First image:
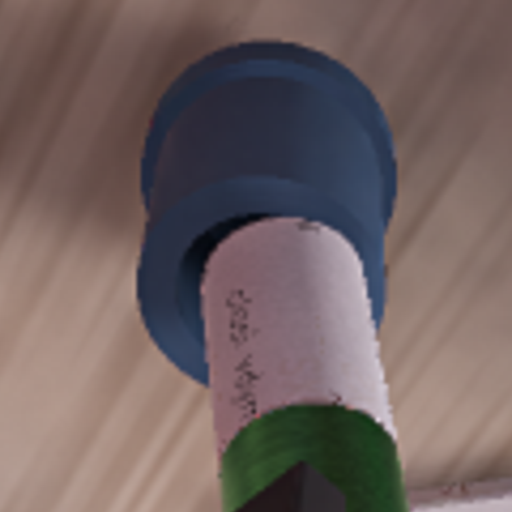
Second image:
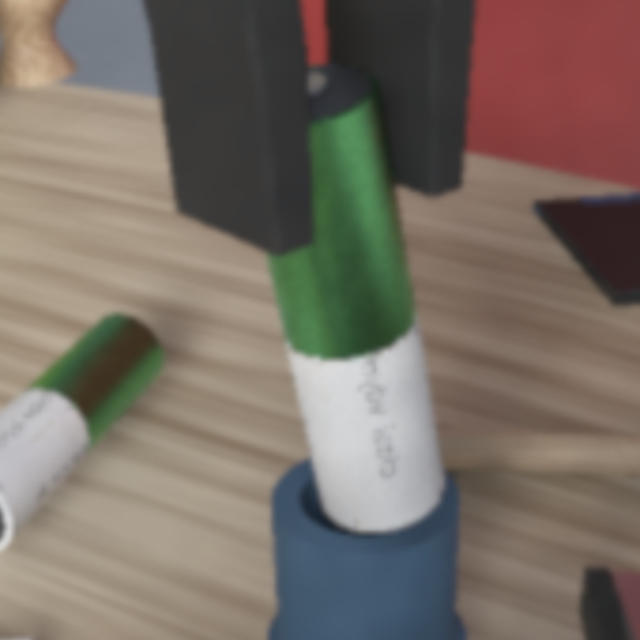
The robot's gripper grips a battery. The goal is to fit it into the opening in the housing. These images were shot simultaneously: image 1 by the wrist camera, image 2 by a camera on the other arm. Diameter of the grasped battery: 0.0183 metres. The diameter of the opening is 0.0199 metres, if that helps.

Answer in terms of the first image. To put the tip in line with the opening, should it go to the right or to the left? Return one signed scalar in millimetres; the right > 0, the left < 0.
-2
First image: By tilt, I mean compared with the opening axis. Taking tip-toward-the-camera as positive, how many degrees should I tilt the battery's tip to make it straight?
-8 degrees
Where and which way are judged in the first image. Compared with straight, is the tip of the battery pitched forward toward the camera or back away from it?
The tip is pitched forward toward the camera.
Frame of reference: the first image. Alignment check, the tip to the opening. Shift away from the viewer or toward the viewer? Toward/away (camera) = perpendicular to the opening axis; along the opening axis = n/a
Away
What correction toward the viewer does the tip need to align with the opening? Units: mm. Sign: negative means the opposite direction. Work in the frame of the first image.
-3
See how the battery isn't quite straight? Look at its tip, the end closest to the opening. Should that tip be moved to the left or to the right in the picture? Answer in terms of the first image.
Right
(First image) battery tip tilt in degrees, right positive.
-7
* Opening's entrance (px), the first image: (261, 293)
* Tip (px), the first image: (282, 284)
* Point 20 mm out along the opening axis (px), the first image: (255, 387)
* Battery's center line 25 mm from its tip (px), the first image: (304, 434)
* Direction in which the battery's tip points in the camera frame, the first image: [-0.11, -0.75, 0.65]
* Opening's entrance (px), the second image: (365, 497)
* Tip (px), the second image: (383, 491)
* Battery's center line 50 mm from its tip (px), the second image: (325, 197)
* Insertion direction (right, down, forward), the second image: [0.01, 0.80, 0.61]
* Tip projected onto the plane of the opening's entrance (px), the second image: (383, 506)
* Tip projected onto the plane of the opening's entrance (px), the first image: (282, 272)
